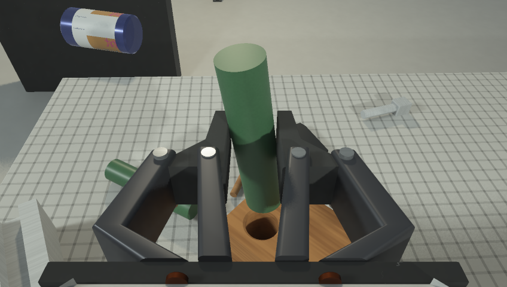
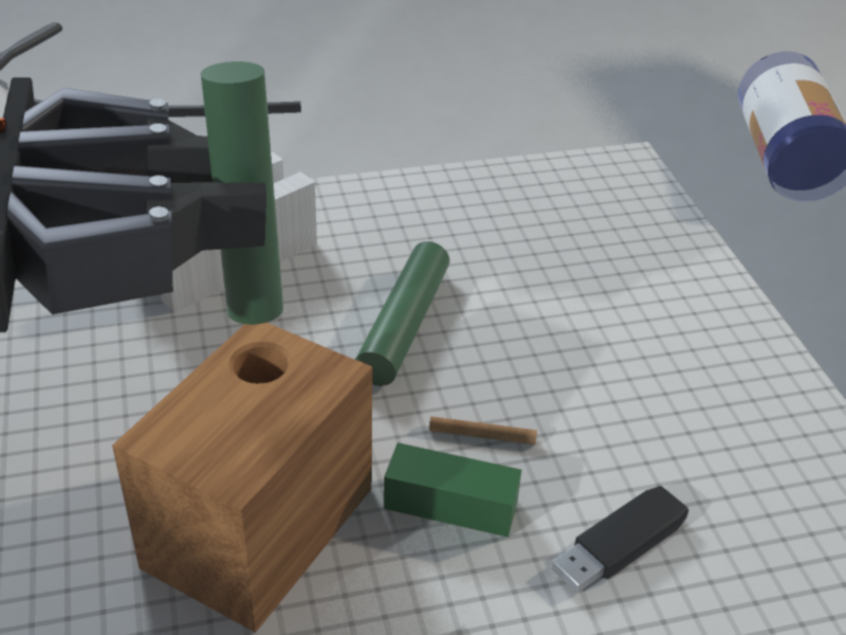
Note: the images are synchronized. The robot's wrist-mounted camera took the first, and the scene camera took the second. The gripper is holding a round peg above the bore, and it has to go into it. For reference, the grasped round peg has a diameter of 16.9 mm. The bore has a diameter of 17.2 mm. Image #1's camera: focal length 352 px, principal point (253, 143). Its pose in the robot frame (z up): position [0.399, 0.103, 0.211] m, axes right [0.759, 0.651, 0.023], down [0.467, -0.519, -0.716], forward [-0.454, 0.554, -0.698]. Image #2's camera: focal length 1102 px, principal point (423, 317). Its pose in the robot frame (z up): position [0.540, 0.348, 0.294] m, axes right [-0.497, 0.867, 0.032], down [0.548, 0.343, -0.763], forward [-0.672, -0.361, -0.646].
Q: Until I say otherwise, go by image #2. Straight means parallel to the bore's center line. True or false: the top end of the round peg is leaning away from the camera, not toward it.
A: True
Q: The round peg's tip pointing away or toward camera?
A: toward
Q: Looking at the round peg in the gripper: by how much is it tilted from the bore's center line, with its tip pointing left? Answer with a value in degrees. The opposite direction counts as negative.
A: 0
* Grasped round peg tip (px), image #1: (264, 197)
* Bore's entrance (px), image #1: (262, 223)
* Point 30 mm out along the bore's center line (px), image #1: (264, 186)
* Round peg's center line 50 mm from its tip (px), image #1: (249, 115)
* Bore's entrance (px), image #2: (260, 362)
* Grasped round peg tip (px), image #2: (255, 309)
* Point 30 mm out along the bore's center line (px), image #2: (254, 287)
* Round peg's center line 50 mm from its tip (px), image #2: (240, 156)
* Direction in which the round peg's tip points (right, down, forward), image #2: [0.00, 0.85, 0.53]
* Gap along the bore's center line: 21.5 mm
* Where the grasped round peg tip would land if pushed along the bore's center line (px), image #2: (259, 362)
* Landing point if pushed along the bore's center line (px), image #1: (262, 223)
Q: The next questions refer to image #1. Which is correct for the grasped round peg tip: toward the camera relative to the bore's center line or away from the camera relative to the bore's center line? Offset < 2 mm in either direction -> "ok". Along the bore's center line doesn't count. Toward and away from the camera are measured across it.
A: ok
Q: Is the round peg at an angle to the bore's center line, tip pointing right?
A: Yes
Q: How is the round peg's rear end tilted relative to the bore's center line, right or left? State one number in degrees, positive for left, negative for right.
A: 8
